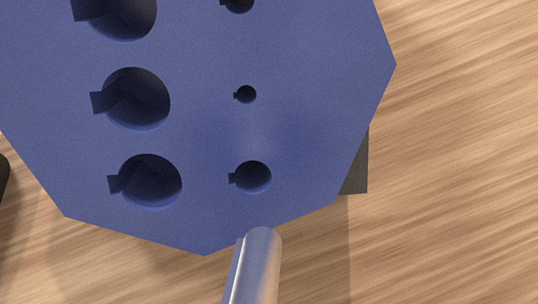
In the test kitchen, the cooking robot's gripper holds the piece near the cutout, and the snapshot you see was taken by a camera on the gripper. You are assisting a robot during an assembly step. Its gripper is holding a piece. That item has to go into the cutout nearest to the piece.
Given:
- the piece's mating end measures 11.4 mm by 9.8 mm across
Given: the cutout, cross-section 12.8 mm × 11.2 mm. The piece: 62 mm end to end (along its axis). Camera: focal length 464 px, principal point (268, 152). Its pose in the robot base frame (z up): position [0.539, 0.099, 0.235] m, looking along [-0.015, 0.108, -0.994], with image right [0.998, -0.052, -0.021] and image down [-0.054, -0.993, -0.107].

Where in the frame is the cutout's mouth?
(252, 177)

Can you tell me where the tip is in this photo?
(262, 243)

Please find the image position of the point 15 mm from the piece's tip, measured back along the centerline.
(257, 279)

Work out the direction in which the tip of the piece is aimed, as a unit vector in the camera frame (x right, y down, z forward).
[0.07, -0.36, 0.93]

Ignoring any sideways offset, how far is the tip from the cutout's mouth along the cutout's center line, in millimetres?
22.9 mm

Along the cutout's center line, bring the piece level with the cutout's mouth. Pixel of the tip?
(263, 200)

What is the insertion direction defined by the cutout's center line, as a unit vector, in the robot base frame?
[0.00, 0.48, -0.88]

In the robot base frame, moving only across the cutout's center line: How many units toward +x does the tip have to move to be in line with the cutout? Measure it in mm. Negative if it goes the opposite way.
-2.6

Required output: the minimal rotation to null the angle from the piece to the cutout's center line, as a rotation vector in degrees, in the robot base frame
[1, 4, 2]

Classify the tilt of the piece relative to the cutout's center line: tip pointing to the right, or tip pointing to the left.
Right

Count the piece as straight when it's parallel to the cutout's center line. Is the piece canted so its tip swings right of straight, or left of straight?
Right

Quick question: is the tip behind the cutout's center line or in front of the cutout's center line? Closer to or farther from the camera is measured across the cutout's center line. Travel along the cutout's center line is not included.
Behind

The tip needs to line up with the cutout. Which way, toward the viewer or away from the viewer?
Toward

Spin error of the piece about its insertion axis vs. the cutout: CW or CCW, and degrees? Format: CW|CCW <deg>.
CW 3

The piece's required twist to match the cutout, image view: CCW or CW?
CCW
